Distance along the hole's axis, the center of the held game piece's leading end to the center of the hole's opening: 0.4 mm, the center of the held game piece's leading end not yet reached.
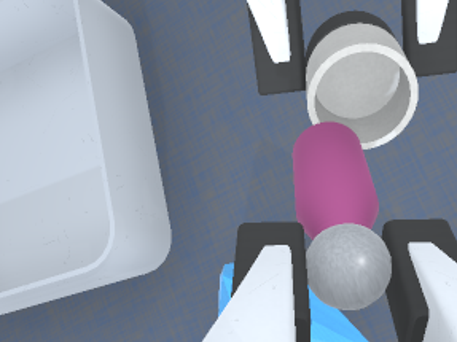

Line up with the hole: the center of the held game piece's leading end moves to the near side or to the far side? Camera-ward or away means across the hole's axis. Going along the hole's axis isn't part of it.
Near side

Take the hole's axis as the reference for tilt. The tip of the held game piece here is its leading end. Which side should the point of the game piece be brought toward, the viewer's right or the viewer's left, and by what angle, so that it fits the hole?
The viewer's right, 2.1°

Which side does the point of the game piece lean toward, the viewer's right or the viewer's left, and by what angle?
The viewer's left, 2.1°

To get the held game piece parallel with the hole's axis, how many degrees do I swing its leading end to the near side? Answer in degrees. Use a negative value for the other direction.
0.4

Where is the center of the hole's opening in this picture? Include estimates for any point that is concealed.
(362, 100)

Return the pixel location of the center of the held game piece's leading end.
(326, 153)

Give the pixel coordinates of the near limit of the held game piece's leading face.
(320, 124)

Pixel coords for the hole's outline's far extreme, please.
(368, 142)

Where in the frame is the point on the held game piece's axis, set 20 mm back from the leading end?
(337, 210)

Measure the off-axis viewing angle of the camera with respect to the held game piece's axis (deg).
28.2

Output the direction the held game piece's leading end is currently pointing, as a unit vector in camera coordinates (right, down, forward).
[-0.02, -0.61, 0.79]

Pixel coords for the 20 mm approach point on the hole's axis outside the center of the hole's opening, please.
(376, 153)

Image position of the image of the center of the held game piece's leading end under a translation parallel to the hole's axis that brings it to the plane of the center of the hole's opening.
(326, 152)

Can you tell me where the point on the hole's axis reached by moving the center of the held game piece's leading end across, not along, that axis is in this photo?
(362, 101)
